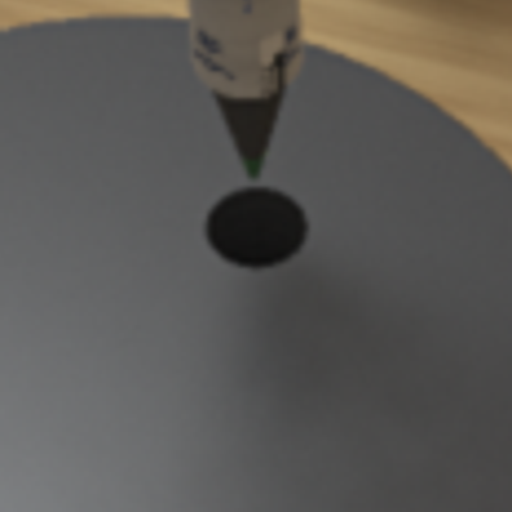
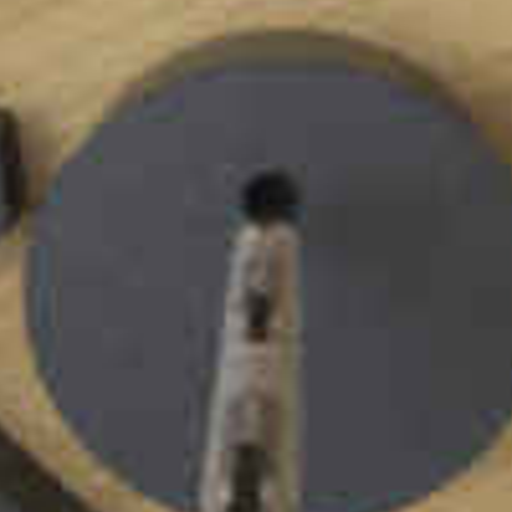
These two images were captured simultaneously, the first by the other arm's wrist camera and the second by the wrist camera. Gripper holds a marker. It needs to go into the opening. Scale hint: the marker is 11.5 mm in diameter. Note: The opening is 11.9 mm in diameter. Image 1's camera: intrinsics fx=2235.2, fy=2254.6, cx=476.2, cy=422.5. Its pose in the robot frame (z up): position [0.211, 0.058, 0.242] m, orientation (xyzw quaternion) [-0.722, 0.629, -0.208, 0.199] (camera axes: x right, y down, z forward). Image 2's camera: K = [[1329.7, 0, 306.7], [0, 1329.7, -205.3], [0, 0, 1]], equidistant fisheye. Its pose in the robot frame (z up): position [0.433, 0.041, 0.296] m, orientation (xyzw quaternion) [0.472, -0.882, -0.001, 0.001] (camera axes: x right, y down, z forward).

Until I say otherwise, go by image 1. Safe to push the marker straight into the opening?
Yes. It's lined up and straight, so guide it straight in.
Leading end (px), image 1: (253, 176)
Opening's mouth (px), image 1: (256, 227)
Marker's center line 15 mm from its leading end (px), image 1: (249, 86)
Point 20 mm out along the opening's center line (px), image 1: (250, 111)
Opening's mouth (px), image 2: (270, 200)
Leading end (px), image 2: (269, 214)
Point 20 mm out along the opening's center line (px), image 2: (268, 232)
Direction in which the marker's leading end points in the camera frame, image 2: [-0.01, -0.01, 1.00]
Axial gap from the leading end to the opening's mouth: 9.1 mm
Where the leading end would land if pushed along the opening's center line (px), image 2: (270, 200)
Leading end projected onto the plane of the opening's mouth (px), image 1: (256, 227)
